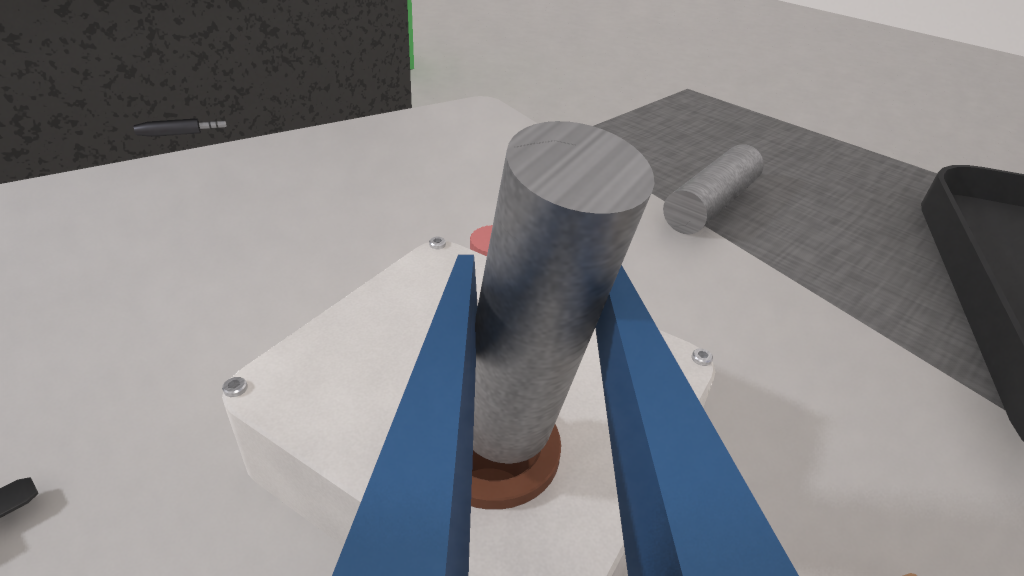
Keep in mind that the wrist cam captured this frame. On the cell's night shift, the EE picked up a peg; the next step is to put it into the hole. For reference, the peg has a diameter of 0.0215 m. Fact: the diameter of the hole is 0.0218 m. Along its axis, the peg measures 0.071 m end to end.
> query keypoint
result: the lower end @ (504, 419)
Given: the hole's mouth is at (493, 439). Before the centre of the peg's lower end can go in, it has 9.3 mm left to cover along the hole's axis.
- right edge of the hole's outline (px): (539, 442)
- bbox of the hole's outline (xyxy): [447, 404, 539, 478]
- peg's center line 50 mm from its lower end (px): (550, 264)
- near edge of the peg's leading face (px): (501, 462)
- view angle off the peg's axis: 32 degrees
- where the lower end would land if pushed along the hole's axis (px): (502, 445)

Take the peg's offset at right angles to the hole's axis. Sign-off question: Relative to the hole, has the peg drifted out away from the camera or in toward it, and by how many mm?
In toward the camera, 1 mm

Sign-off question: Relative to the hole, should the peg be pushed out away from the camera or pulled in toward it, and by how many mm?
Out away from the camera, 1 mm

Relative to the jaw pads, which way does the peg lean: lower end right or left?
left

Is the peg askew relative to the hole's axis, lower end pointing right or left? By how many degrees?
left, 6 degrees

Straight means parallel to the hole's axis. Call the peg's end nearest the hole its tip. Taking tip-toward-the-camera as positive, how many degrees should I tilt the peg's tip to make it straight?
9 degrees

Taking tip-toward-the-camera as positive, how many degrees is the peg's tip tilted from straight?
-9 degrees
